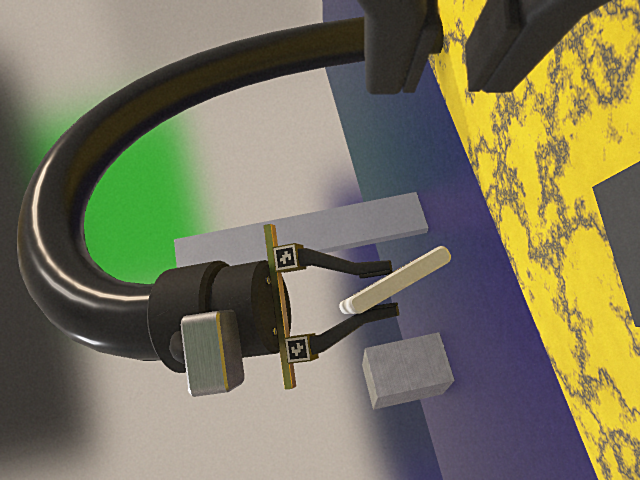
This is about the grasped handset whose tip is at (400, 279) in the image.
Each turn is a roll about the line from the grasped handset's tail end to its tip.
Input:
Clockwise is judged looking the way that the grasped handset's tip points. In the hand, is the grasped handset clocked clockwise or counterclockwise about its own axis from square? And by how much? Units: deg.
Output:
21.8° clockwise
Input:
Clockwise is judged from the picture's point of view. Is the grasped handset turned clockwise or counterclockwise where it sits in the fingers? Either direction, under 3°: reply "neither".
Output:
Counterclockwise
